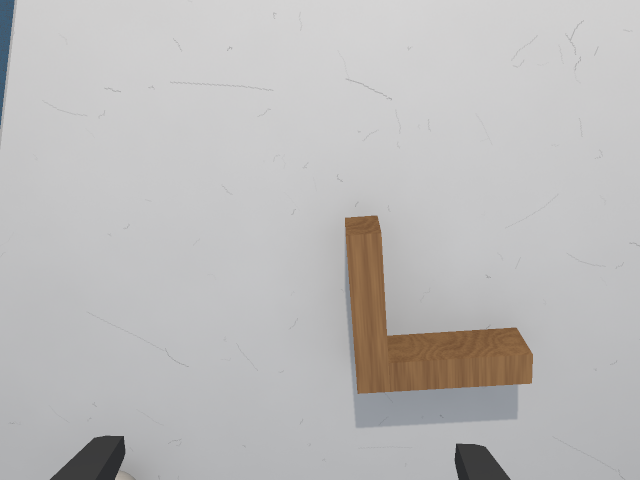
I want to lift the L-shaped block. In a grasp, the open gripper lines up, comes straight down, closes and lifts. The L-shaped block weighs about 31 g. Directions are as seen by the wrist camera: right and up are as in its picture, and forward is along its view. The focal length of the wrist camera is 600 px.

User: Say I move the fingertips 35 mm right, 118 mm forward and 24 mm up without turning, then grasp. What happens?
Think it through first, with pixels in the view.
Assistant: Open fingertips: (289, 301) and (474, 304)
Their height above the table: 16 mm
Way in: clear.
The fingers overlap it by 9 mm from their tips.
Width at the pads: 14 mm
Once gripped, the pads press on it head-on.
Weight: about 31 g
Center of mass: (407, 329), 25 mm horizontally from the middle of where it's gripped
The pads can hold that.
Answer: It's held firmly, and lifts cleanly.

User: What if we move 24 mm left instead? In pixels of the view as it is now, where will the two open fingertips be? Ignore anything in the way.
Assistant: (29, 444) and (359, 451)

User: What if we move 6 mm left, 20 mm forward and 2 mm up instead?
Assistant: (127, 411) and (419, 418)
